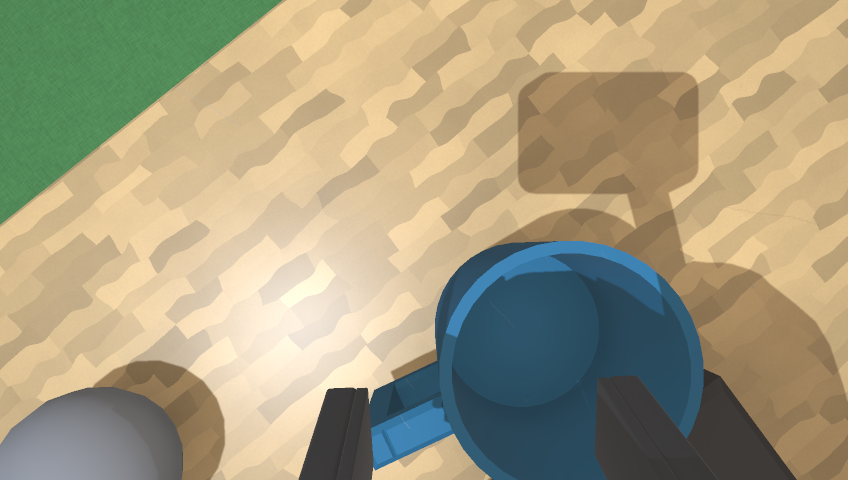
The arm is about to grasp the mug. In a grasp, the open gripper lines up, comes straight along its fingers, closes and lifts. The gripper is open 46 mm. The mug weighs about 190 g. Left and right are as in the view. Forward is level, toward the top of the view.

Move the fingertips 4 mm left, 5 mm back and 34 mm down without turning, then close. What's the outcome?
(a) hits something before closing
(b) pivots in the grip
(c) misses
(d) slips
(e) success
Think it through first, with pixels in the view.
Open fingertips: [368, 402] and [541, 395]
Their height above the table: 91 mm
Way in: clear.
Between the pads: nothing. They close 4 mm short of it.
Answer: c

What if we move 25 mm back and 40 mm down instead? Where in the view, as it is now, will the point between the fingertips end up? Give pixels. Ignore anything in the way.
[468, 467]

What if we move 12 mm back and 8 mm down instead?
[479, 463]

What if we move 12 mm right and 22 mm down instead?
[522, 393]
